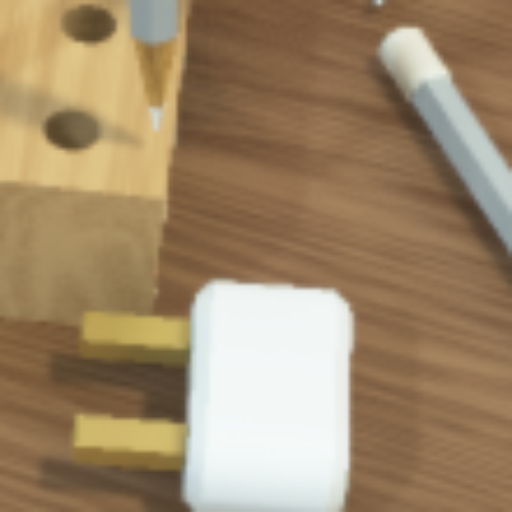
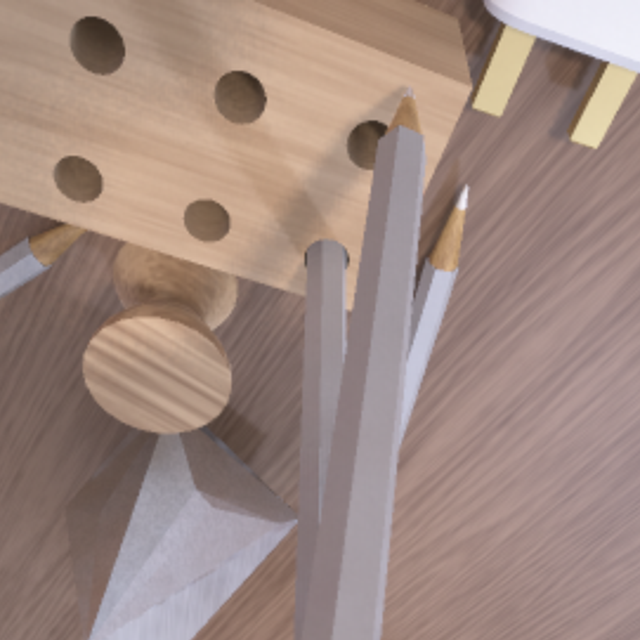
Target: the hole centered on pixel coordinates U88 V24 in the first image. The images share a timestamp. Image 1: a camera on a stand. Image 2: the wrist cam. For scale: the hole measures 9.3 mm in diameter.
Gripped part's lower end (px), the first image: (156, 129)
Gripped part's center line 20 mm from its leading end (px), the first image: (154, 25)
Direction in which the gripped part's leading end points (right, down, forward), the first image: [0.05, 0.71, 0.70]
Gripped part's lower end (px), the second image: (410, 89)
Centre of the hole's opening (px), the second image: (240, 98)
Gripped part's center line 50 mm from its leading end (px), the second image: (387, 268)
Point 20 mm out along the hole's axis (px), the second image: (232, 152)
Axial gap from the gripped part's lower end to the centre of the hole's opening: 4.0 mm
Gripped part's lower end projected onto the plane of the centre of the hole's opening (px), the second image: (408, 78)
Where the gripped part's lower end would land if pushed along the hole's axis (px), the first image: (154, 147)
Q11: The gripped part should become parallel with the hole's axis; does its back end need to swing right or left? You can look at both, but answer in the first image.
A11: Right
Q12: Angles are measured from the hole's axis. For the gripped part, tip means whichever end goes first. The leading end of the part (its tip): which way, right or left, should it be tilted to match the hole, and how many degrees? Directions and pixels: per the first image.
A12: Left, 5°
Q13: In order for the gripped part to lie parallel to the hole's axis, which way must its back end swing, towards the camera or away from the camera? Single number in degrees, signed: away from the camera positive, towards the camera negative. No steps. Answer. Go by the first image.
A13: -5
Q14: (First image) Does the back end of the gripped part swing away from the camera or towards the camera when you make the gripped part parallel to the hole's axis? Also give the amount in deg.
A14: Towards, 5°
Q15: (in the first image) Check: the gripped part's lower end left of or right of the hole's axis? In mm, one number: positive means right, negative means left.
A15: 12.3
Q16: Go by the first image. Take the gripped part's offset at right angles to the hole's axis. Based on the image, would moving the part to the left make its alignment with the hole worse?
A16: No
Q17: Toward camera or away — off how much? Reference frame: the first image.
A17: 27.4 mm toward the camera.
